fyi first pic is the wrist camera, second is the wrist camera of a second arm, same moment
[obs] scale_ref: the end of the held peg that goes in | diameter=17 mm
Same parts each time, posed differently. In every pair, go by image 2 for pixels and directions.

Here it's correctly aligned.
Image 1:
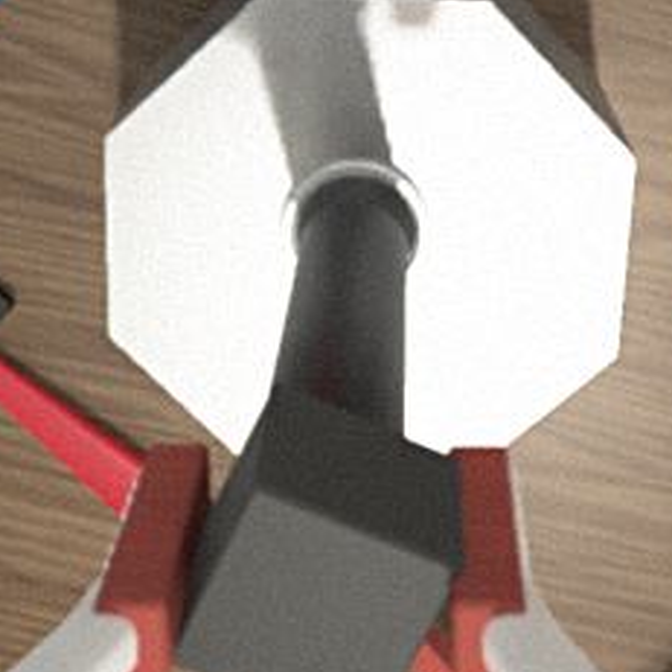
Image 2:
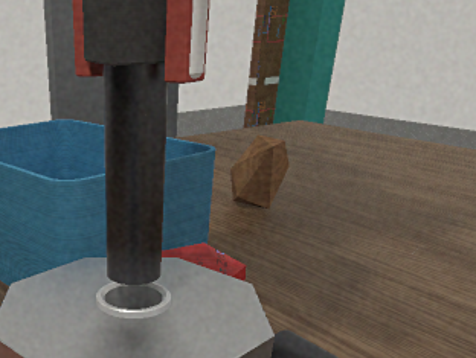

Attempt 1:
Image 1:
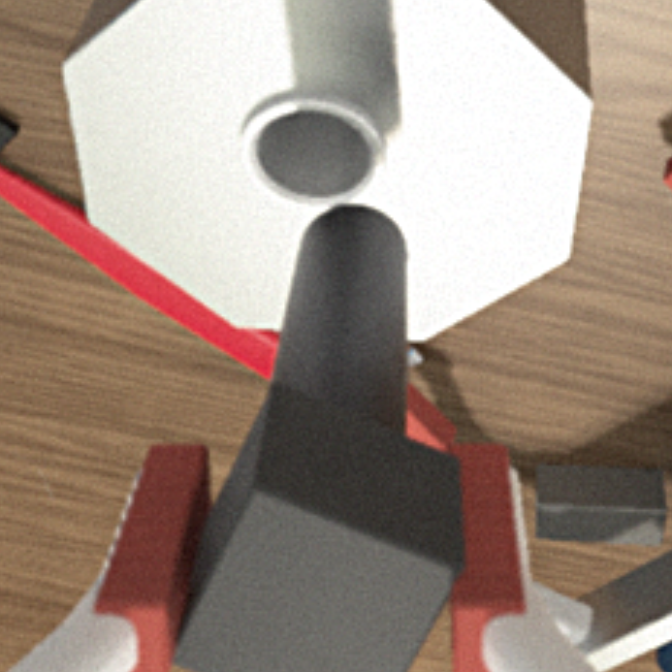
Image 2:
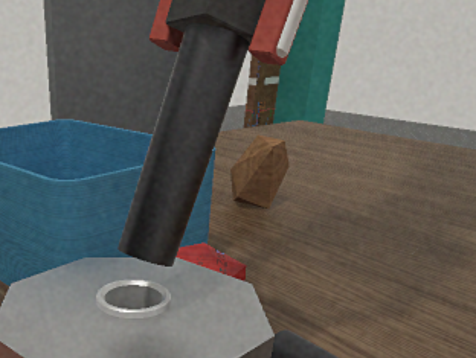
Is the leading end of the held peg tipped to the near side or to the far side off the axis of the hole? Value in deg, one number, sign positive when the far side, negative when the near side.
-13

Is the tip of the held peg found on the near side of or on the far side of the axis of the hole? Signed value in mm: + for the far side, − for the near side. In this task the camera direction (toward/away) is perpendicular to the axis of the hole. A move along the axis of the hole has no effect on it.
-8.7

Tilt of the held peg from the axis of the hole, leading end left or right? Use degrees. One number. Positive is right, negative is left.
-17

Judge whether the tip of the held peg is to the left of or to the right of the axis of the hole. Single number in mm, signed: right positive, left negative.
+3.4
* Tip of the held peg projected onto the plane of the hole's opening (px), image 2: x=144, y=306
